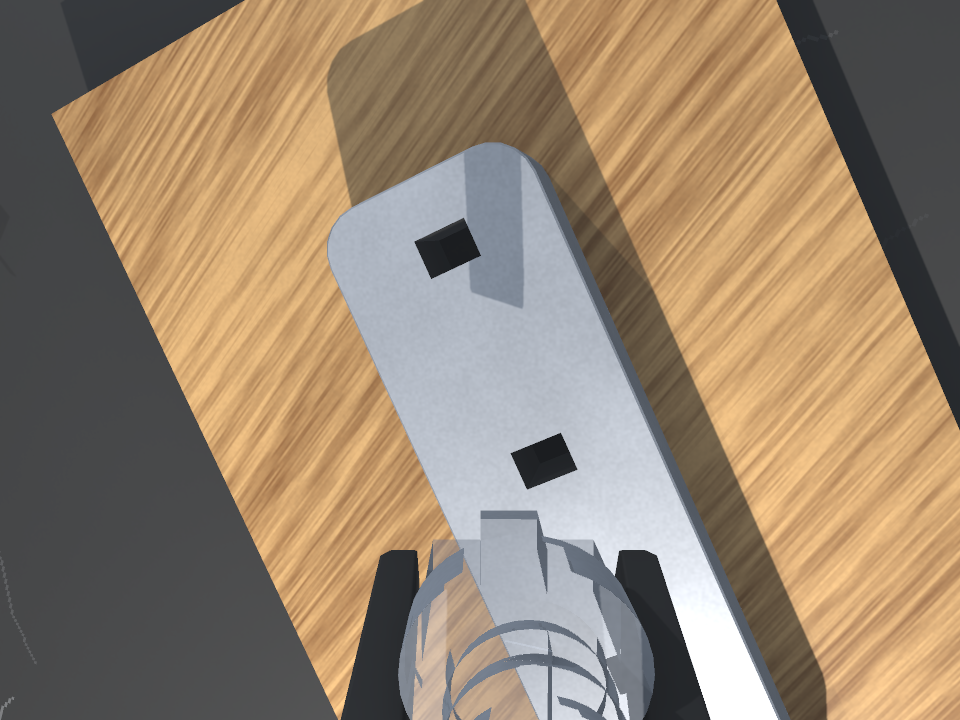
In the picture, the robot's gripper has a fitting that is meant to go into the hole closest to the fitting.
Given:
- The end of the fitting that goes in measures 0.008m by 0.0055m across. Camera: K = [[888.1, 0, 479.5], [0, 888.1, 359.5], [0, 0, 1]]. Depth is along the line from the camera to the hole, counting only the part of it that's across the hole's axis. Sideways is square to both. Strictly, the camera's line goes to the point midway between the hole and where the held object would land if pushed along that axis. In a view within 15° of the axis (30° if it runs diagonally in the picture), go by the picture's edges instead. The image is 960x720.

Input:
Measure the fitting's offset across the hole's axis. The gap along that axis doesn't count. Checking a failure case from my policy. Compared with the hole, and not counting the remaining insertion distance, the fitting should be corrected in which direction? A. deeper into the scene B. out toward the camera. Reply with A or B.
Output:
B

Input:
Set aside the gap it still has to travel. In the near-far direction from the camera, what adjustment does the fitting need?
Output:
Move it nearer the camera.

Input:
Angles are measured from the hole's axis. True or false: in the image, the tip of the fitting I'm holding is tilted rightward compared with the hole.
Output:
False

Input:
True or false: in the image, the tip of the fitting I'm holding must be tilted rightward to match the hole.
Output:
True

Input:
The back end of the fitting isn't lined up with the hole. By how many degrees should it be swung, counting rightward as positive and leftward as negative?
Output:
-8°

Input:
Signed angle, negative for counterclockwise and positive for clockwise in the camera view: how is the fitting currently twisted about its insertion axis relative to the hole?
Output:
25°

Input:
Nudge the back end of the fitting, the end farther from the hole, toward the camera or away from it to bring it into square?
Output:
Away from it

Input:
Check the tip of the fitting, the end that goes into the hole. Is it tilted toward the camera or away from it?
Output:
Away from it

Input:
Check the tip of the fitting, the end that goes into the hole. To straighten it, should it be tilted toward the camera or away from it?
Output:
Toward the camera
